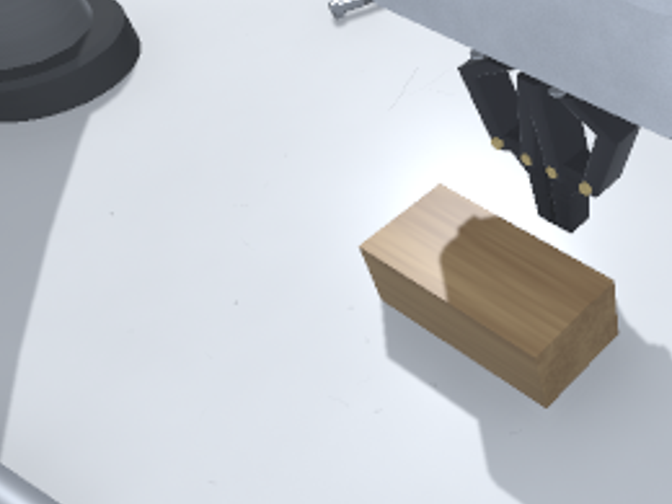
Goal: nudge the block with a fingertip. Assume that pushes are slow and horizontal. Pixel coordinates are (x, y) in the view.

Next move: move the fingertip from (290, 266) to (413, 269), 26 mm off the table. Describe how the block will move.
It slides, and turns clockwise by about 10° (seen from above).
